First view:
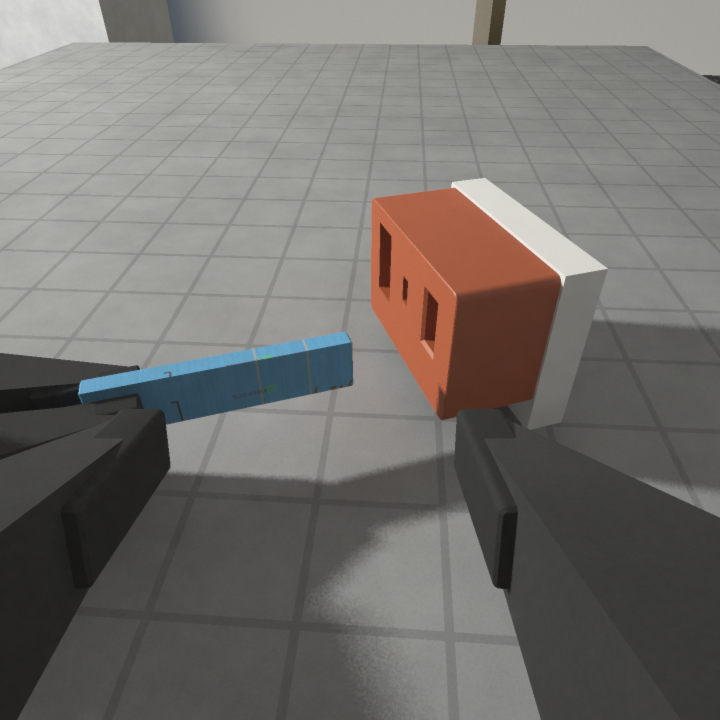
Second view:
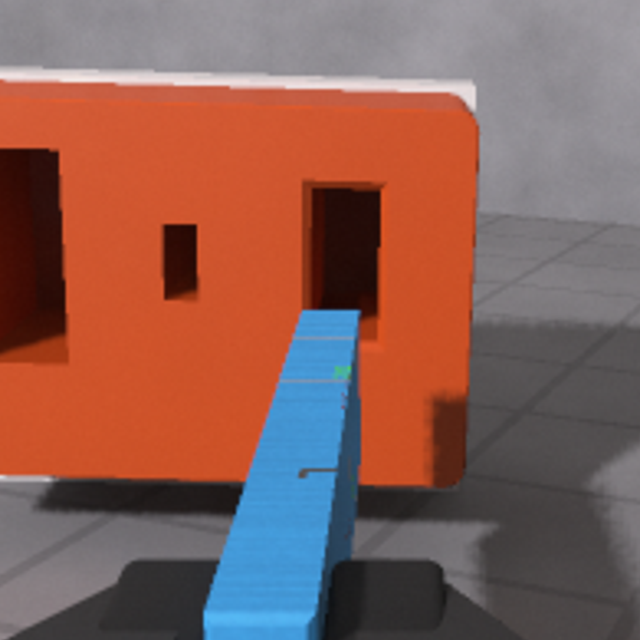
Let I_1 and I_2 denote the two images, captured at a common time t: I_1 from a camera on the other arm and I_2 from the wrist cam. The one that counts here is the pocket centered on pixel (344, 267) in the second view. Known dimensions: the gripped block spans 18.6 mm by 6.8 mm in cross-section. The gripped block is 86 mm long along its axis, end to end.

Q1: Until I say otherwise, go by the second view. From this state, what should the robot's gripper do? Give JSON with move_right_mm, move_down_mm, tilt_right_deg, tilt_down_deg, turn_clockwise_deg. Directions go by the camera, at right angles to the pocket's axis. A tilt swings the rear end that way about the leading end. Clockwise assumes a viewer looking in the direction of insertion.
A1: {"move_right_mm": 0.5, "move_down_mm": -8.9, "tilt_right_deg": 0, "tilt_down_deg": 0, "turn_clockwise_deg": 2}
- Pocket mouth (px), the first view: (428, 323)
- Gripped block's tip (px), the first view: (350, 358)
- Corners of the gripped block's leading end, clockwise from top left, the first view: (347, 333), (352, 342), (353, 383), (348, 373)
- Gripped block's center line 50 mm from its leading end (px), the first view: (204, 387)
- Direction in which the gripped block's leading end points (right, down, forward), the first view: [0.95, -0.19, 0.23]
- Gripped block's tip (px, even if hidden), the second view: (332, 384)
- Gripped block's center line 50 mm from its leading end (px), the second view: (303, 538)
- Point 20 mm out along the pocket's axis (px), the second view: (338, 297)
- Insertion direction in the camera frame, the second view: [0.00, -0.30, 0.95]
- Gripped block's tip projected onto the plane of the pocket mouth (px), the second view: (342, 330)
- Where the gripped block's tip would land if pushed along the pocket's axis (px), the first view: (426, 343)
